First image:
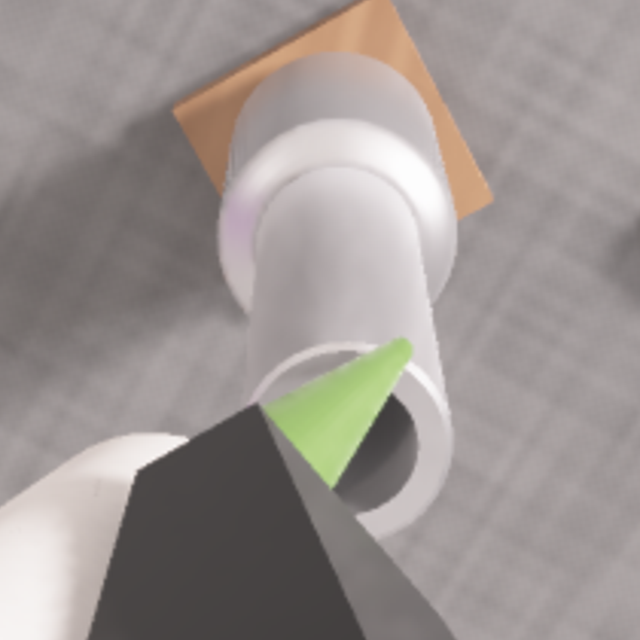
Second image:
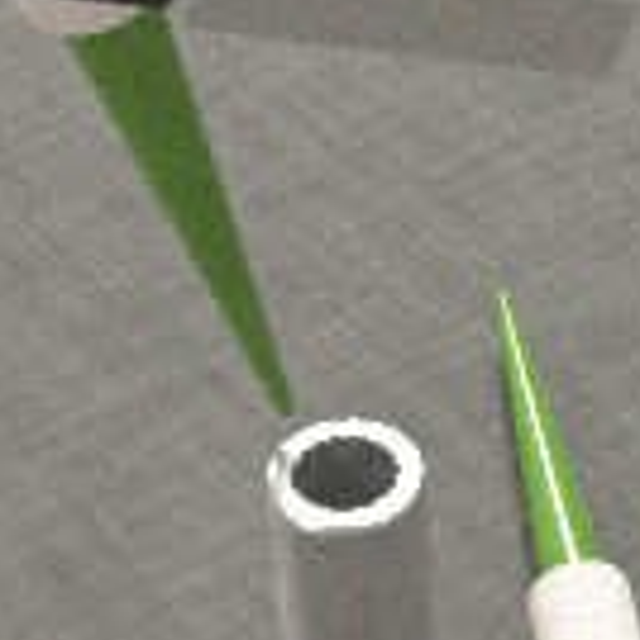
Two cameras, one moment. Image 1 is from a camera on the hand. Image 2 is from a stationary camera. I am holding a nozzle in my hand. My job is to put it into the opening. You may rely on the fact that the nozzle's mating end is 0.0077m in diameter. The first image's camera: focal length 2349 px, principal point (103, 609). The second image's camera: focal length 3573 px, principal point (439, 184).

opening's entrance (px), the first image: (345, 447)
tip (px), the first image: (400, 350)
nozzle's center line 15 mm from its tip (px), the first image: (346, 400)
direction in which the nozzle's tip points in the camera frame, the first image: [0.30, -0.27, 0.91]
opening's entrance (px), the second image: (345, 473)
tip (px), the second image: (286, 410)
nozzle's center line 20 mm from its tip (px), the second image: (215, 250)
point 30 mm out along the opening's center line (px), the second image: (318, 174)
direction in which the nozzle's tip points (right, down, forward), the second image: [0.23, 0.64, 0.73]
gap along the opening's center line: 2 mm
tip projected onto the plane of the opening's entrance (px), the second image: (287, 427)
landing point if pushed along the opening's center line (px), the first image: (399, 341)
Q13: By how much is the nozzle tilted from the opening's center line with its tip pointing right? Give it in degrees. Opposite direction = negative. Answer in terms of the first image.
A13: 12
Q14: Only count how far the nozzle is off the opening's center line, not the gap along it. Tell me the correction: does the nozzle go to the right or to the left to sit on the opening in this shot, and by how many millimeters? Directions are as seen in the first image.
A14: To the left, 4 millimeters
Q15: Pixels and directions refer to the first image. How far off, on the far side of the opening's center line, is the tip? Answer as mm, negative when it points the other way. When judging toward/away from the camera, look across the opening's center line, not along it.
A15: -6
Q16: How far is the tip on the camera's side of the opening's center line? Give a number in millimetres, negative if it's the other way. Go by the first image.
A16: 6
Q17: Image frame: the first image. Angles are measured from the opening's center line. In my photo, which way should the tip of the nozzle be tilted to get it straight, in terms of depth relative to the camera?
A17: Toward the camera
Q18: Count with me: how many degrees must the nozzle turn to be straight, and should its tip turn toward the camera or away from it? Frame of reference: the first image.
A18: 7 degrees, toward the camera.
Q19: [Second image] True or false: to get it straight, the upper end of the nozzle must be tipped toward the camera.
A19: False
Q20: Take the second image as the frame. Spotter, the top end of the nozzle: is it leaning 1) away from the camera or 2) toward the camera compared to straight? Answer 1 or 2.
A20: 2
